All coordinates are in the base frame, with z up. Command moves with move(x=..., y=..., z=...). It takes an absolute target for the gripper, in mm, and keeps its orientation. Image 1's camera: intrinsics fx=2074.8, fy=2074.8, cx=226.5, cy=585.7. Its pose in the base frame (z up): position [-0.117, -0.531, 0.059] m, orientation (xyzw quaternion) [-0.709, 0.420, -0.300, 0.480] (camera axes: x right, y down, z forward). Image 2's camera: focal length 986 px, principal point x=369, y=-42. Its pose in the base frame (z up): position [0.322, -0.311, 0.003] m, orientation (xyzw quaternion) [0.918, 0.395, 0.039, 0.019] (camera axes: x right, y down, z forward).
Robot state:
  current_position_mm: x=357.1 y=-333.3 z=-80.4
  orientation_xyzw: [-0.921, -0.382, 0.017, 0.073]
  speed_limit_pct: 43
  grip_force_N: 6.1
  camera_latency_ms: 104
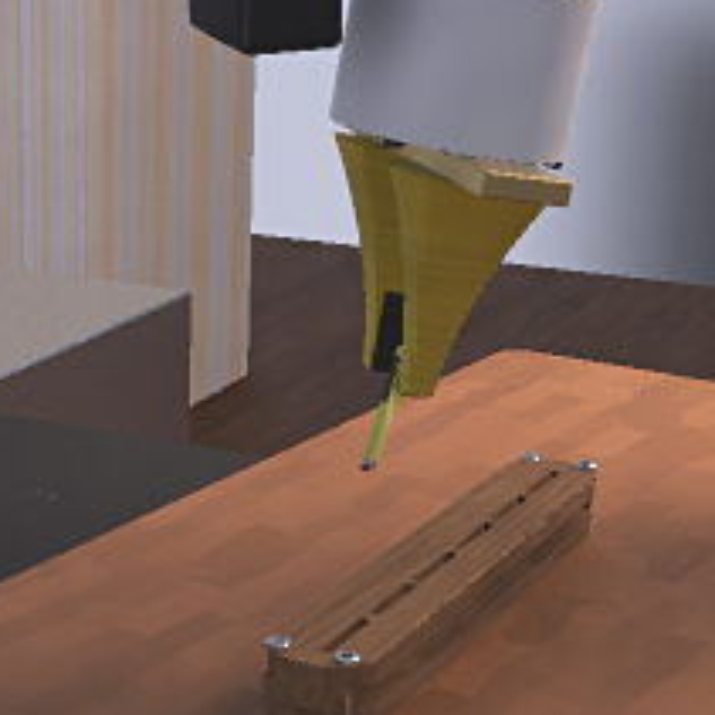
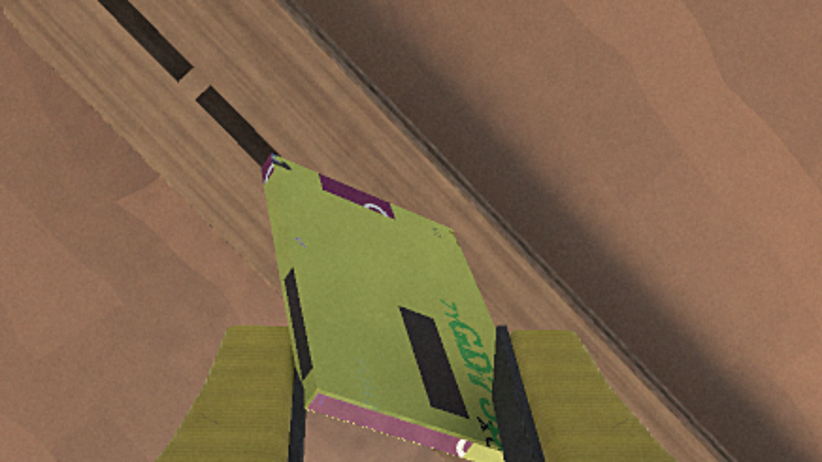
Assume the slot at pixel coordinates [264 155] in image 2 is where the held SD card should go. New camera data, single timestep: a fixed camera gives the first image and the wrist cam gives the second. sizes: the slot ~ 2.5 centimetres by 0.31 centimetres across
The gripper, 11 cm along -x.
move(x=247.1, y=-333.3, z=-80.4)

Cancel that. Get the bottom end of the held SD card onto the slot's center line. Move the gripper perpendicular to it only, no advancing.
move(x=351.4, y=-344.3, z=-80.4)
